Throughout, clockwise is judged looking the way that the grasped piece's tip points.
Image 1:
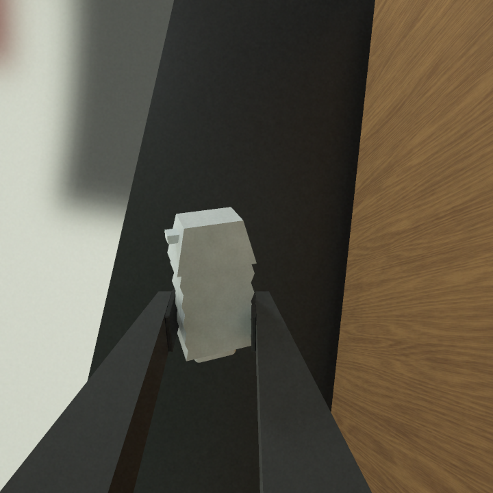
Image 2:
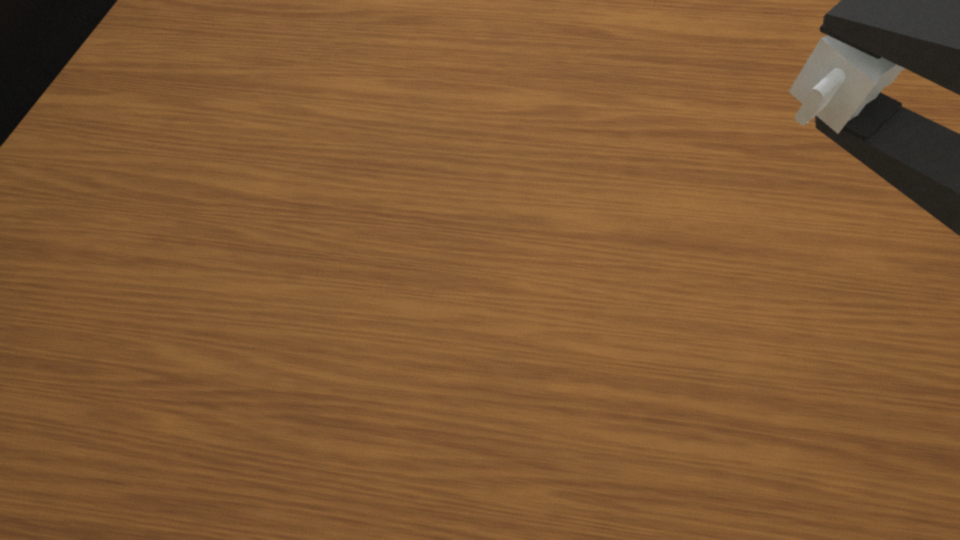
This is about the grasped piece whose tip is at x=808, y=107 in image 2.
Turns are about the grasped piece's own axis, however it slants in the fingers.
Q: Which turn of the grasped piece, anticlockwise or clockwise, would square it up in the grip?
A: Clockwise
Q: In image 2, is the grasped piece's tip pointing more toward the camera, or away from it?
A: Toward
